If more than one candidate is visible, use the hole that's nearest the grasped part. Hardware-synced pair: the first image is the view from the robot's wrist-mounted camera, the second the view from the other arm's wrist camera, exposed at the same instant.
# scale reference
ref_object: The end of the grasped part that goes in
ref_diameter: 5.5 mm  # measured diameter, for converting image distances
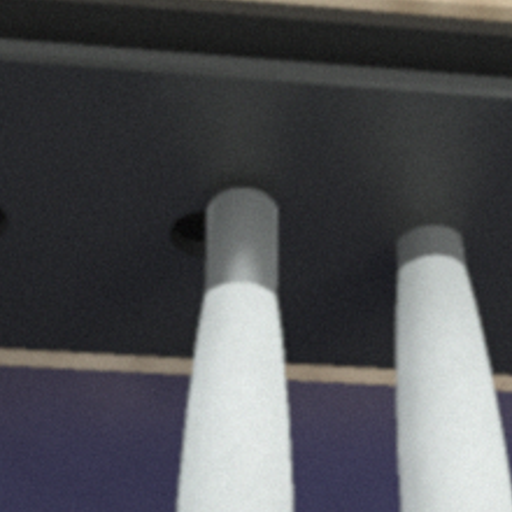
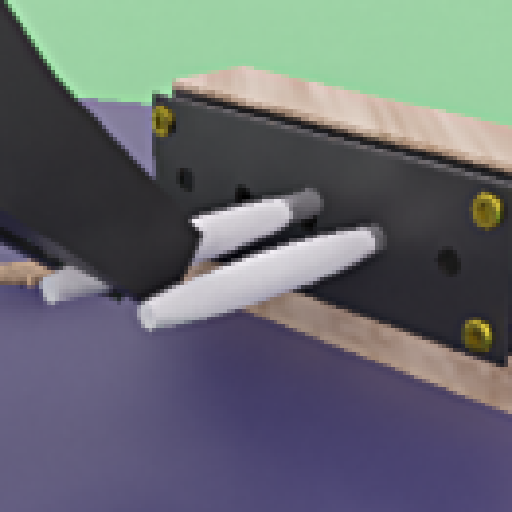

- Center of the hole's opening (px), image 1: (204, 234)
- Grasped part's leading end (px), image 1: (242, 209)
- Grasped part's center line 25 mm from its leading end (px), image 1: (235, 478)
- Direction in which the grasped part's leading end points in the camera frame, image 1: [0.01, -0.86, 0.51]
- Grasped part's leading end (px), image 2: (313, 201)
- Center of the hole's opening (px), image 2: (306, 217)
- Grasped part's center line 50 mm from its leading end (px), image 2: (121, 265)
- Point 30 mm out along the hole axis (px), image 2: (200, 250)
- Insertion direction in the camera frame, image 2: [0.70, -0.29, 0.65]
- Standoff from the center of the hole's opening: 0.8 mm
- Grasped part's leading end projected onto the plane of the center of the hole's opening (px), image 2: (315, 201)
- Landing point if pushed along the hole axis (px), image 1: (242, 202)

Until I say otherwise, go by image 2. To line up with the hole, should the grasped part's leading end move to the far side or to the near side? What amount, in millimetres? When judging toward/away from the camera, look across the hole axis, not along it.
Far side, 4.2 mm

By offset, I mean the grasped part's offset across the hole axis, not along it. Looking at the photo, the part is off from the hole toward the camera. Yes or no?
Yes

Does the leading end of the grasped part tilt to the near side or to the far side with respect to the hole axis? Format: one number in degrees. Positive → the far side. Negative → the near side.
-3

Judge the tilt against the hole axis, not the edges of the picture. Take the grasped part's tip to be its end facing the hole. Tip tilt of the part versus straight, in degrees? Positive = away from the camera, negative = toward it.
-3°

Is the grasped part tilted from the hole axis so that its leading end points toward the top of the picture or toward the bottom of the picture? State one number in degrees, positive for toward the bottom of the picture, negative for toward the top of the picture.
-1

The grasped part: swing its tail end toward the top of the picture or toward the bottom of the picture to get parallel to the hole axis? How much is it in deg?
Up, 1°

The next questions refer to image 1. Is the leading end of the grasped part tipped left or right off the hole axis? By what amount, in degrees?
Right, 2°
